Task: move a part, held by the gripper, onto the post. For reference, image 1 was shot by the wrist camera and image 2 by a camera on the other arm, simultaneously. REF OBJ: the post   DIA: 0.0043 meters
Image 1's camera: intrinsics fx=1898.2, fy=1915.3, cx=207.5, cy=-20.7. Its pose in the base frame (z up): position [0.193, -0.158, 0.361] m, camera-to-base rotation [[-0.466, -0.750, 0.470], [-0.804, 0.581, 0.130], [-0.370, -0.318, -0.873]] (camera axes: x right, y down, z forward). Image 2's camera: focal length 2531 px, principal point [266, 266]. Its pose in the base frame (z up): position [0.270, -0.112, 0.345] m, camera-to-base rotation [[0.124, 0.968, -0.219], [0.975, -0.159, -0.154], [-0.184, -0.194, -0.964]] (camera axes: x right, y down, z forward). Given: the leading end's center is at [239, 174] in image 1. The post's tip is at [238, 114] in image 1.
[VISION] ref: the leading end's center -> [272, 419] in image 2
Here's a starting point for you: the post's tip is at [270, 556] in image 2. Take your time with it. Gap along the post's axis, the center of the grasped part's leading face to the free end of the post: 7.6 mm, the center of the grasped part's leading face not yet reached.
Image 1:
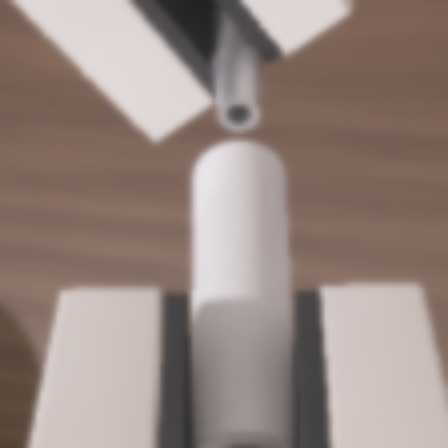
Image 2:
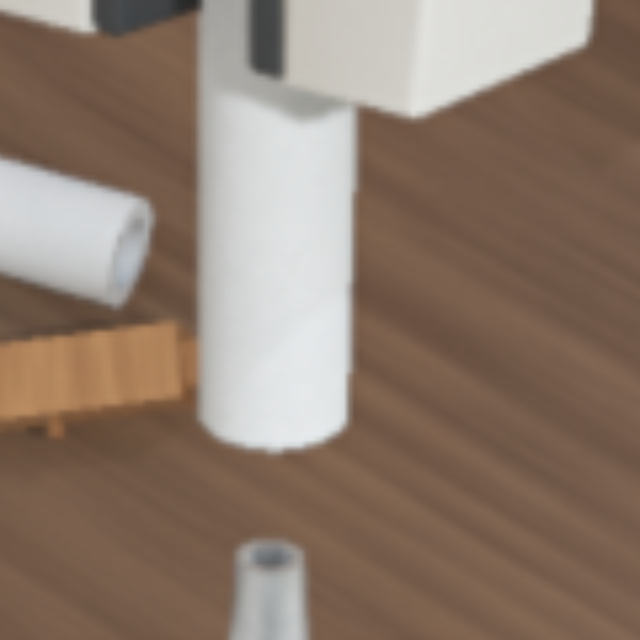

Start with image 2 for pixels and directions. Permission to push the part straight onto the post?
Yes. It's lined up and straight, so guide it straight on.
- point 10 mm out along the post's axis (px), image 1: [240, 195]
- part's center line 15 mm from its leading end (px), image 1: [242, 310]
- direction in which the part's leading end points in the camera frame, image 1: [0.00, -0.56, 0.83]
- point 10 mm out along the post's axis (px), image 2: [273, 373]
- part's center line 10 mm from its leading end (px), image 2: [276, 226]
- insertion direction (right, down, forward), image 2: [-0.01, 0.92, 0.38]
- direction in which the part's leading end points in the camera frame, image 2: [-0.01, 0.92, 0.38]
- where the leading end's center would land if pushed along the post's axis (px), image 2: [270, 556]
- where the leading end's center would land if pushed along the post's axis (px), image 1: [238, 114]
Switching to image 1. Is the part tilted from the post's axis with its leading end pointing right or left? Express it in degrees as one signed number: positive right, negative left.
0
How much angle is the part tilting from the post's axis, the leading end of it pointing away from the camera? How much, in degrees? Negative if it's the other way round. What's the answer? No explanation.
0
